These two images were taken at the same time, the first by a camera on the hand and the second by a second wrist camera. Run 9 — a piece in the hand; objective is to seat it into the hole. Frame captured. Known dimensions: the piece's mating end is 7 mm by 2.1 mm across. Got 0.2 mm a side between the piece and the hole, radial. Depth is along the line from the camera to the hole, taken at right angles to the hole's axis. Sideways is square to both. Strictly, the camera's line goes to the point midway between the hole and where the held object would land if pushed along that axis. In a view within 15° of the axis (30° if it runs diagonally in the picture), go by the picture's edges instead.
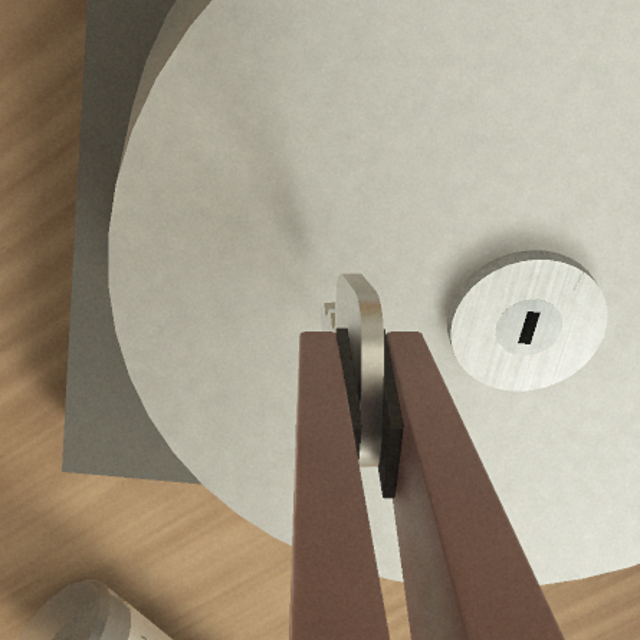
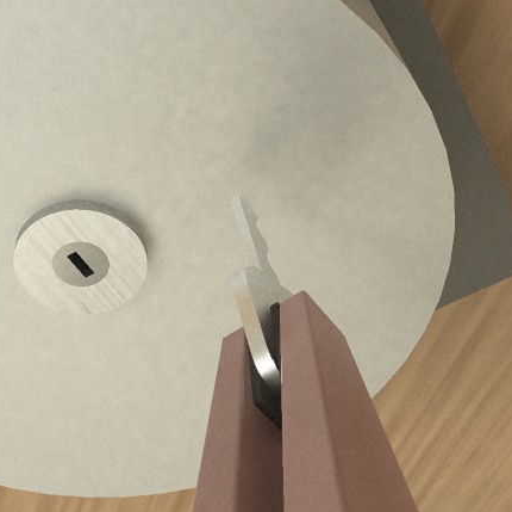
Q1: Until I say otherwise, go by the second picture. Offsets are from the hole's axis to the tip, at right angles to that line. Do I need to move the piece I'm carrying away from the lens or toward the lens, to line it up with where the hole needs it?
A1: I need to move it away from the lens.

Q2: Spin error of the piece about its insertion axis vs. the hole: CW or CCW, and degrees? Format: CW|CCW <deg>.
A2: CCW 7

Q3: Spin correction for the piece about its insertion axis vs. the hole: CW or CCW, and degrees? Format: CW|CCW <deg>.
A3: CW 7

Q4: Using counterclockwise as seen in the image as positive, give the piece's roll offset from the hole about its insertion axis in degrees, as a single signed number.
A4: 7

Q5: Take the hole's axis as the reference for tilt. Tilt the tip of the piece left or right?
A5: Right

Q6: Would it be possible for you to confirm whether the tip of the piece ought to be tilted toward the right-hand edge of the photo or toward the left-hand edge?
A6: It ought to be tilted toward the right-hand edge.

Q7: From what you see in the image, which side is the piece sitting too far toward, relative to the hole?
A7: The right

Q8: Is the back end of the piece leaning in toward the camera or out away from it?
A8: away

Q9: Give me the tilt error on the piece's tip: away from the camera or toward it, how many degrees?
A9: Toward the camera, 16°
